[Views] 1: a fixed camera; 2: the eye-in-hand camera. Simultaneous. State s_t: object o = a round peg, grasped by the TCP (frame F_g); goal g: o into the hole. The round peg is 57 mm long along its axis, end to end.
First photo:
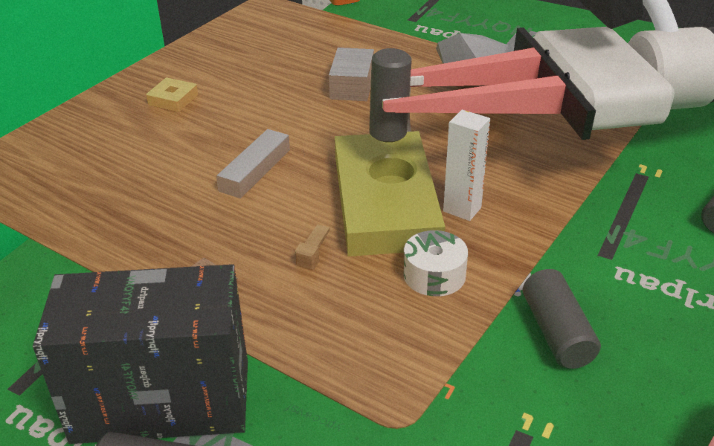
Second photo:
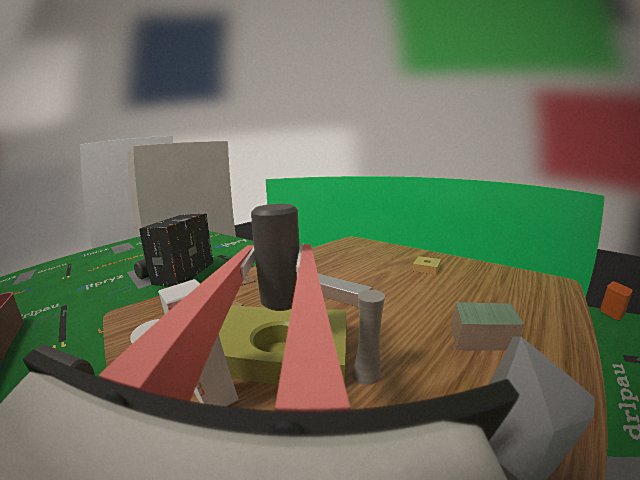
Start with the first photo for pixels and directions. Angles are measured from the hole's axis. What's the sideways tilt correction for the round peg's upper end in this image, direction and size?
Left, 2°
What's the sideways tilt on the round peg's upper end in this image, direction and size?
Right, 2°
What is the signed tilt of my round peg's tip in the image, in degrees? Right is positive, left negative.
-2°
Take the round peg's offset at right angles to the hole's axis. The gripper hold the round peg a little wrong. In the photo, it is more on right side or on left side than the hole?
Left side
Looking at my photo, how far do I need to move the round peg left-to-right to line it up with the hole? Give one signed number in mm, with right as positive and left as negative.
+2.8 mm
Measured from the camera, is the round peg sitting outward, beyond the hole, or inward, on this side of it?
Outward
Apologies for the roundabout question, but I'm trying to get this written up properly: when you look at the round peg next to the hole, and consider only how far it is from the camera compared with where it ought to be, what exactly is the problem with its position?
It's too far from the camera
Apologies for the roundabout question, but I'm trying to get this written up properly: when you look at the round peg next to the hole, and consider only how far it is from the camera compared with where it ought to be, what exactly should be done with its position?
Move it closer to the camera
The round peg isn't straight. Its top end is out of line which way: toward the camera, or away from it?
away
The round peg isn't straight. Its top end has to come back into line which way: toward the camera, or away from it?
toward
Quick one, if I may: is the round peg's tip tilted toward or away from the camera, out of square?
Toward
